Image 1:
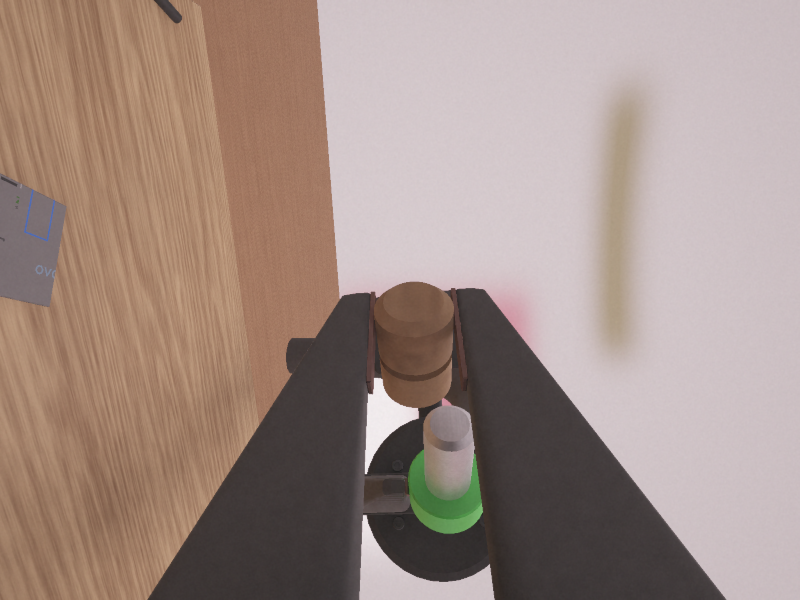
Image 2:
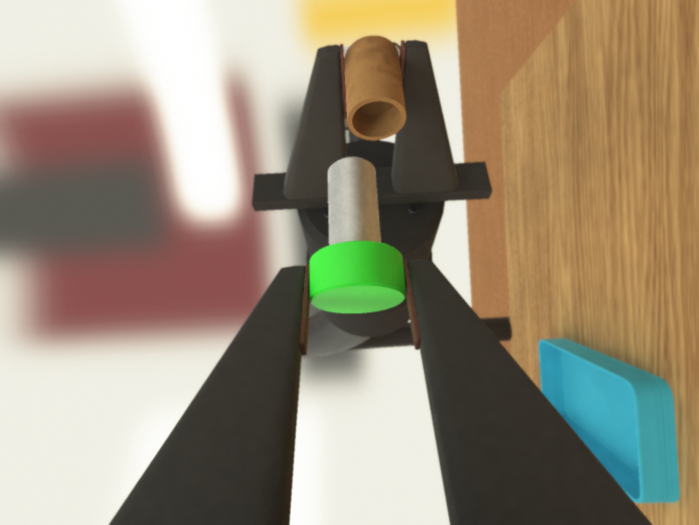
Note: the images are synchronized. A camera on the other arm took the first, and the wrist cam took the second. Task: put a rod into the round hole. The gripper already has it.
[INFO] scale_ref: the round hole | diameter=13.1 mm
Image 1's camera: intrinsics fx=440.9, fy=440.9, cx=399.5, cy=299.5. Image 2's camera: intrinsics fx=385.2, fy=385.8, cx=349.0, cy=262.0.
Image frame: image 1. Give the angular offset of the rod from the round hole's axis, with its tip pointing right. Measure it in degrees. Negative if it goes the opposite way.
0.0
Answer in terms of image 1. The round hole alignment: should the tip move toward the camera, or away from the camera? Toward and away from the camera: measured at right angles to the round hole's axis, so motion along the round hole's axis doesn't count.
Away
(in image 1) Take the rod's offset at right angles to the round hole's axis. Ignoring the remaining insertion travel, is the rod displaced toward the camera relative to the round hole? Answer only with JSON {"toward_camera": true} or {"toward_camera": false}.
{"toward_camera": true}
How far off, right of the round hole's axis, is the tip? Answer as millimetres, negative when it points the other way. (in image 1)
7.6
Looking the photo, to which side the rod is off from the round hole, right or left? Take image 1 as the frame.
Right
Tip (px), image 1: (449, 423)
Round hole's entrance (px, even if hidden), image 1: (416, 379)
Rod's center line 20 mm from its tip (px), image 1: (448, 465)
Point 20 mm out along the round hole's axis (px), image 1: (418, 427)
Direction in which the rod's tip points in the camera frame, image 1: [-0.05, -0.75, -0.66]
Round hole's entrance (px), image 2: (376, 120)
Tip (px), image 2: (351, 167)
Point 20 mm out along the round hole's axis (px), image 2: (382, 183)
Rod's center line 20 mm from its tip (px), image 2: (354, 235)
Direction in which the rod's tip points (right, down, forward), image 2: [-0.04, -0.92, 0.39]
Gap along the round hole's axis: 11.4 mm
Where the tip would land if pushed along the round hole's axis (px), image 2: (349, 134)
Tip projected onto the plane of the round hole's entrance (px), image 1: (450, 394)
